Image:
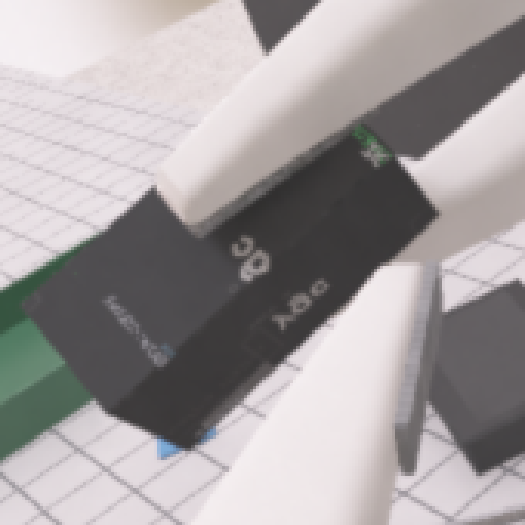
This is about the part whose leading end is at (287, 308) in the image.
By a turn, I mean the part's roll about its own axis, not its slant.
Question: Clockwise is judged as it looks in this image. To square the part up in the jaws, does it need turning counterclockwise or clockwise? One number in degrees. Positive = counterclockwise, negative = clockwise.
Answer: -13
